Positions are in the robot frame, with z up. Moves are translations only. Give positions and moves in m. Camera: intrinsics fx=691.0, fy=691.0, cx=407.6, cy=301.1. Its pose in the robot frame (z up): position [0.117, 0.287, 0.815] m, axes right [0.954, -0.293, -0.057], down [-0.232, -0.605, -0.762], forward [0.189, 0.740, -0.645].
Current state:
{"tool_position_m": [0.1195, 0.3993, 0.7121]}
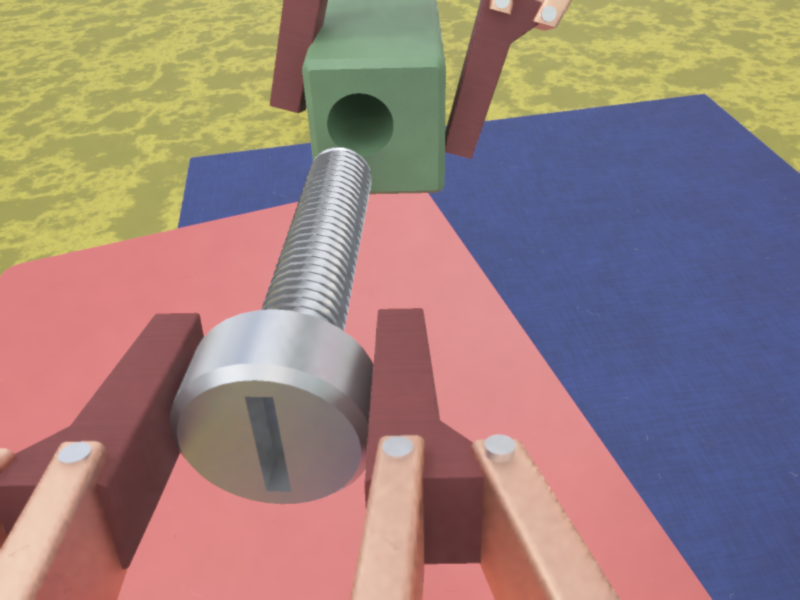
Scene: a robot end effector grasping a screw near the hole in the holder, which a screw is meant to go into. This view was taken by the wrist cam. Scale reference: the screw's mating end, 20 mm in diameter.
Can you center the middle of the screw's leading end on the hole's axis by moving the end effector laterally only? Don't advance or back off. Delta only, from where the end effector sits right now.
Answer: [0.0065, -0.0016, 0.0115]
